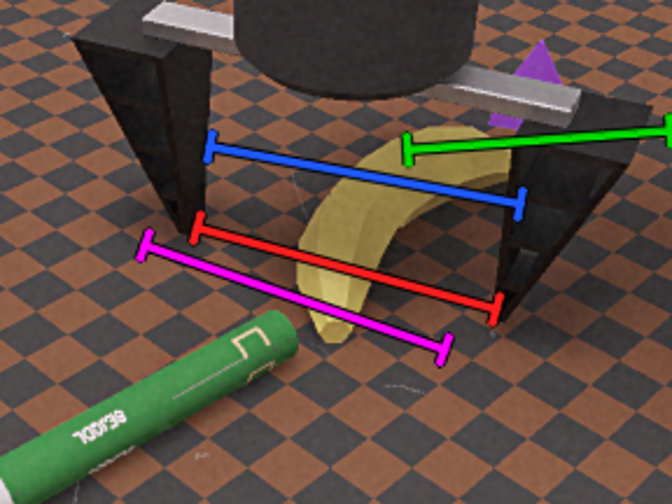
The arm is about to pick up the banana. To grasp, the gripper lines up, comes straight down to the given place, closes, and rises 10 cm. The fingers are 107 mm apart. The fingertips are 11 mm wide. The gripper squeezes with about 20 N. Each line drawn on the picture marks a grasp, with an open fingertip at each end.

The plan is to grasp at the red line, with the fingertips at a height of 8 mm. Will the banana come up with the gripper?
Yes.
